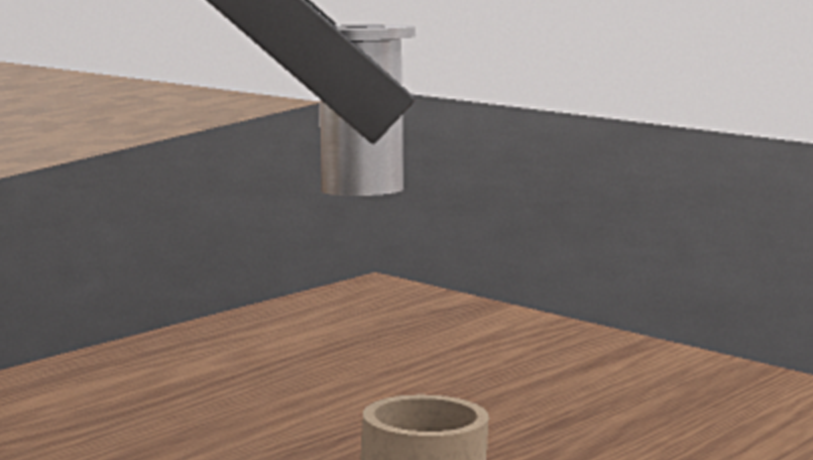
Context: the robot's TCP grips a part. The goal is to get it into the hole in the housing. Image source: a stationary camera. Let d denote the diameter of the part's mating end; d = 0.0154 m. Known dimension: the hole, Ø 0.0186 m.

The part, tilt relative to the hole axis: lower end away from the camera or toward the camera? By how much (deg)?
toward, 3°
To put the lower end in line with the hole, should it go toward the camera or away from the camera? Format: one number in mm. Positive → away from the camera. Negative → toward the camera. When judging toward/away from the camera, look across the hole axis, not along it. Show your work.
Lower end at [362, 189], hole at [426, 414]
Gap along the axis ≈ 36.1 mm
Pushed straight in, it lands at [352, 372]
Its miss has a component of 39.7 px away from the camera
Scale that way ≈ 1.68 px/mm
Offset = 39.7 / 1.68 = 23.6 mm
Final answer: -23.6
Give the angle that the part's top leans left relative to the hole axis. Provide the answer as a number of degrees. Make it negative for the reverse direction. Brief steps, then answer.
Lower end at [362, 189]
30 mm back along its center line: [360, 32]
If it were straight, that would be at [371, 33]
The difference has a component of 11.3 px left
At about 5.38 px/mm, that's 11.3 / 5.38 = 2.1 mm
Its top leans asin(2.1 / 30) = 4° that way, so its lower end points right
Final answer: +4
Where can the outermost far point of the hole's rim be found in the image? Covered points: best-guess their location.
[426, 398]
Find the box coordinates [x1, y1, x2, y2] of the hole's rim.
[374, 398, 477, 431]
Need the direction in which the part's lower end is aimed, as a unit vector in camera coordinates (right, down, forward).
[0.00, 1.00, 0.07]
